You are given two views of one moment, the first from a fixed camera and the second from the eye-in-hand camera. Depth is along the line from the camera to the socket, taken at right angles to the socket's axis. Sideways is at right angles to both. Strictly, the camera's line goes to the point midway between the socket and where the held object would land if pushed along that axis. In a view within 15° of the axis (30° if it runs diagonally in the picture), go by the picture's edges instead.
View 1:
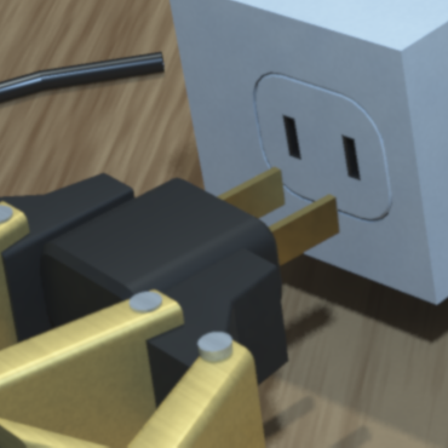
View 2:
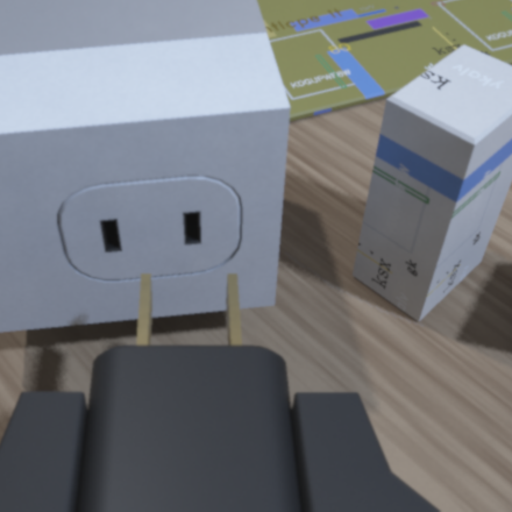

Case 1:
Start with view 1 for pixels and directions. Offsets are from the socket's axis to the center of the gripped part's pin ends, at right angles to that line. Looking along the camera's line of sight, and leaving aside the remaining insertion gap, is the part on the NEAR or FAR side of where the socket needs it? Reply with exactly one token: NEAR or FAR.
NEAR
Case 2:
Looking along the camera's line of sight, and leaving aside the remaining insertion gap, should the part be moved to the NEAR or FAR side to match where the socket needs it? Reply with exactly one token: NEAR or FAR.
FAR
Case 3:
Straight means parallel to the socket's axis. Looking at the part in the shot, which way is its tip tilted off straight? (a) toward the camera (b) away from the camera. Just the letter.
a
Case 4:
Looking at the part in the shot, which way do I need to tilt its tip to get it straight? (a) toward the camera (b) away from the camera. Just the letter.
b
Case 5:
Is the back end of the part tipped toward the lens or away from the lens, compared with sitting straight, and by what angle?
Away from the lens, 3°
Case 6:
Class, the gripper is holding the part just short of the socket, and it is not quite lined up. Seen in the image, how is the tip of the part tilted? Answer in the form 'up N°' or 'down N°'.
down 5°
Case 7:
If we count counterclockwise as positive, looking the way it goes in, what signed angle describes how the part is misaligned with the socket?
-2°
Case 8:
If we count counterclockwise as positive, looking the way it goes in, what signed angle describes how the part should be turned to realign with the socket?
2°
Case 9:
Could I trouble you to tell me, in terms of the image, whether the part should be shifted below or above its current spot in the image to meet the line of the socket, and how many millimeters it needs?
Above, 5 mm
